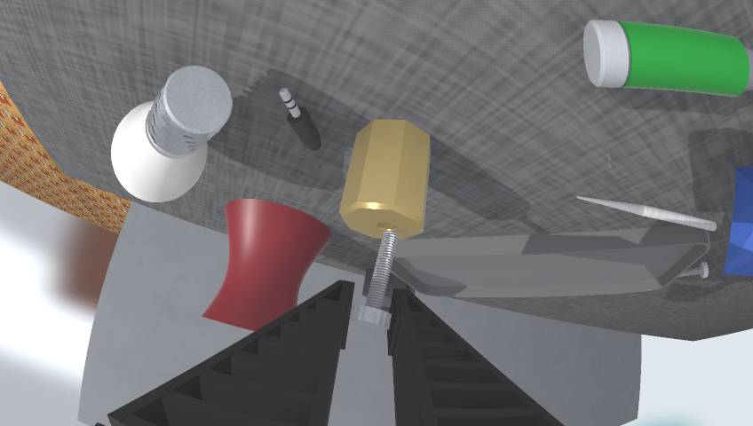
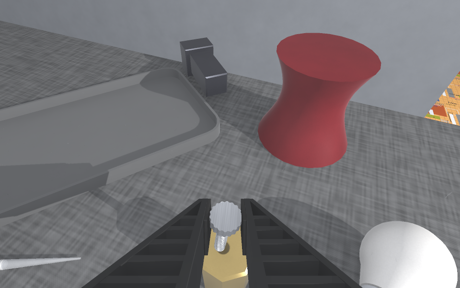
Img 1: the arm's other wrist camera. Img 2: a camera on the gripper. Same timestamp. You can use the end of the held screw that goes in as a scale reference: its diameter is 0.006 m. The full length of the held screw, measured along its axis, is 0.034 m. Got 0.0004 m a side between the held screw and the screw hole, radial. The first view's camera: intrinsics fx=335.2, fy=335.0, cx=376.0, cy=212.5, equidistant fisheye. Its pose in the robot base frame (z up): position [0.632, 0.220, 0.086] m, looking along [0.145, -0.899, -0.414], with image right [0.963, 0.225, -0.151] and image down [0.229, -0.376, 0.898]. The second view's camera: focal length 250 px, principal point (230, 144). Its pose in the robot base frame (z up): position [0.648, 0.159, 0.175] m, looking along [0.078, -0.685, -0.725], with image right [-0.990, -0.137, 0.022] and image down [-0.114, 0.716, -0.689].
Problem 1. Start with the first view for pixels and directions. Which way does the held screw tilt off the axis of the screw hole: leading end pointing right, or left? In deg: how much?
Right, 5 degrees

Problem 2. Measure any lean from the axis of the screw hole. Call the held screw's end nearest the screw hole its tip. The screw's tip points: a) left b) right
b

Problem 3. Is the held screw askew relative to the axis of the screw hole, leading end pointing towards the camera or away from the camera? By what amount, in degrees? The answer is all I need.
Away, 1 degree

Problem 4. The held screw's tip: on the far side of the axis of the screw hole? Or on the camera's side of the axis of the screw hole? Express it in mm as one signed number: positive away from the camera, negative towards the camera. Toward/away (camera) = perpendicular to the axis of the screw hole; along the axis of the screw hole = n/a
-0.4

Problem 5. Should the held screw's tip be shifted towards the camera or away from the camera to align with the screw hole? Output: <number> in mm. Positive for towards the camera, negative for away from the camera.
-0.4
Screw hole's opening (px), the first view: (387, 226)
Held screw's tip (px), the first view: (391, 234)
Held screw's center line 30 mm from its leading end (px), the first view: (371, 313)
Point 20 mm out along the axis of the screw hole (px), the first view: (379, 278)
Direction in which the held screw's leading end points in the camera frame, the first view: [0.24, -0.88, 0.42]
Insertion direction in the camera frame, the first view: [0.15, -0.90, 0.41]
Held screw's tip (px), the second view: (219, 246)
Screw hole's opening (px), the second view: (223, 247)
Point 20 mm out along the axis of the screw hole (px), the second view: (223, 231)
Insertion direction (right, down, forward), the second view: [-0.02, 0.69, 0.72]
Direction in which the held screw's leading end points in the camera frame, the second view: [-0.11, 0.68, 0.72]
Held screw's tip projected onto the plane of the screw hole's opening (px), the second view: (219, 248)
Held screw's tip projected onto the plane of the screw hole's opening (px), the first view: (392, 227)
